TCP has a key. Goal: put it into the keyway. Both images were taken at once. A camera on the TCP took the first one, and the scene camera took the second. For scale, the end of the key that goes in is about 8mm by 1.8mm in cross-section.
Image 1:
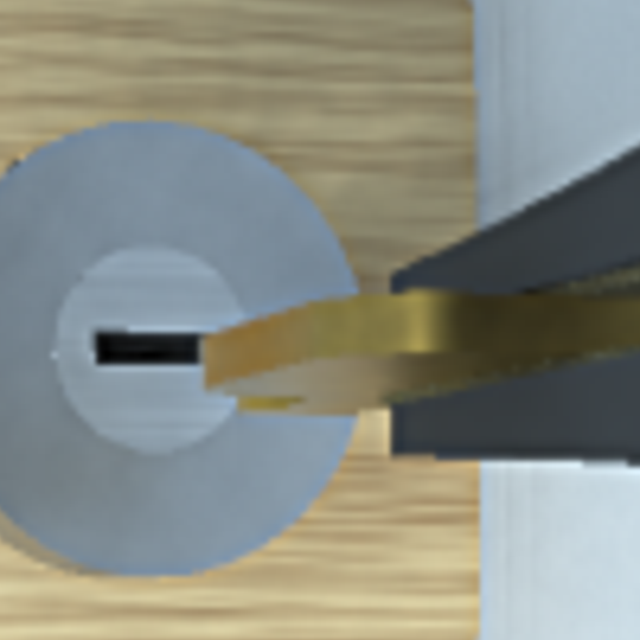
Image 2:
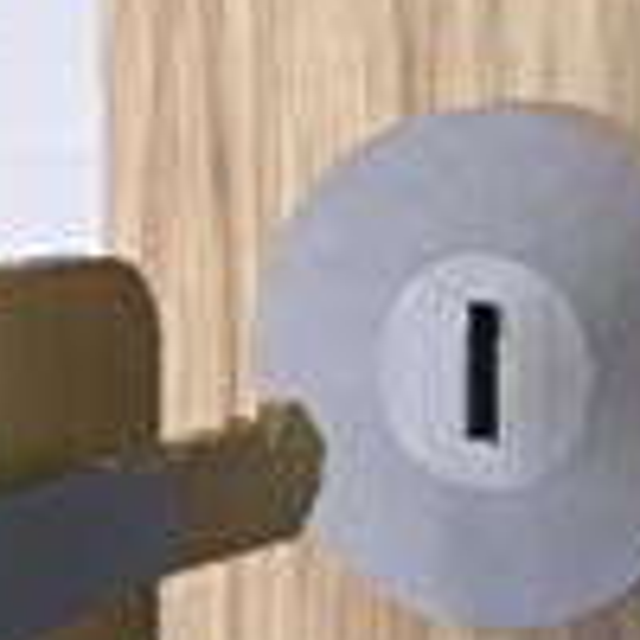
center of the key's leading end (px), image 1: (279, 402)
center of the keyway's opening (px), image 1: (153, 348)
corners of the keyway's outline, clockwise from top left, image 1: (94, 330), (211, 332), (211, 366), (94, 364)
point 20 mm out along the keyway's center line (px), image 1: (261, 317)
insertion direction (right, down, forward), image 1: [-0.24, 0.02, 0.97]
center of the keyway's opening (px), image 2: (483, 372)
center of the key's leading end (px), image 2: (310, 461)
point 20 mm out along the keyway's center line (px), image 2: (339, 420)
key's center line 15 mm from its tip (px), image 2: (187, 492)
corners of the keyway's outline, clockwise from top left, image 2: (466, 300), (501, 302), (499, 443), (464, 441)
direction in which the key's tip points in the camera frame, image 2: [0.44, -0.20, 0.88]
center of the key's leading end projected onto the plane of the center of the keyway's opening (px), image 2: (410, 426)
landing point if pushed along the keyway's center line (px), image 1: (203, 418)

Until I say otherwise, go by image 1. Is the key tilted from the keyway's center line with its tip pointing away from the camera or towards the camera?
away

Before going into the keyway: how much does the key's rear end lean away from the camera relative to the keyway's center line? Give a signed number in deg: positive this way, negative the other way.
-2.2

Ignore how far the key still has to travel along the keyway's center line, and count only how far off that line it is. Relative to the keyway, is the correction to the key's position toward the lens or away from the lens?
Toward the lens
